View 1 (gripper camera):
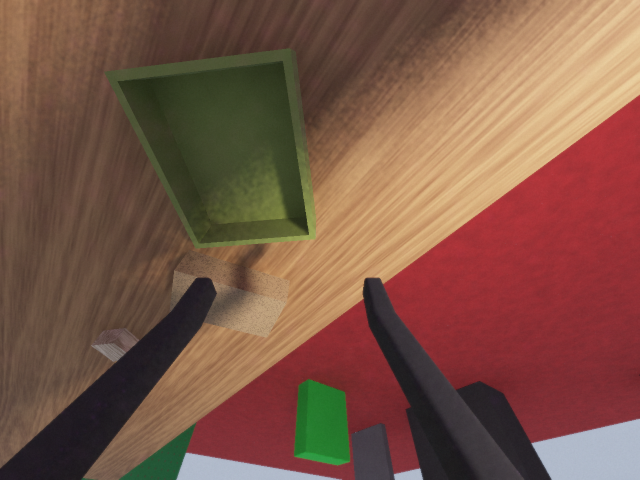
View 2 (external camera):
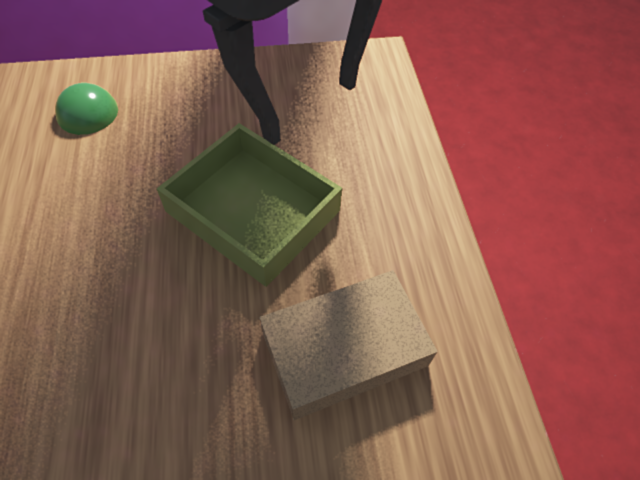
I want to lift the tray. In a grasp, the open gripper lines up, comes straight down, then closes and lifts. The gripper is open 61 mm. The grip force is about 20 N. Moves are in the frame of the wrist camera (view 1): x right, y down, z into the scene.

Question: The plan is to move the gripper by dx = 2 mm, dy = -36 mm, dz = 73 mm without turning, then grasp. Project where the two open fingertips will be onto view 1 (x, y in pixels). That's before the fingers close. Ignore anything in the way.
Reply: (263, 216) and (348, 215)

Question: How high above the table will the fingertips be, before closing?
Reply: 13 mm

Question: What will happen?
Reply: It's held firmly, and lifts cleanly.

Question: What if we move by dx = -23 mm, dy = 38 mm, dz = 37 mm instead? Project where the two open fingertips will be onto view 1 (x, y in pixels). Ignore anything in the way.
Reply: (203, 340) and (311, 340)

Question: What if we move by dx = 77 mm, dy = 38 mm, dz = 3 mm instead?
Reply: (398, 374) and (544, 374)

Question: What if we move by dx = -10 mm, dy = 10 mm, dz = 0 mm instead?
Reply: (190, 311) and (338, 311)
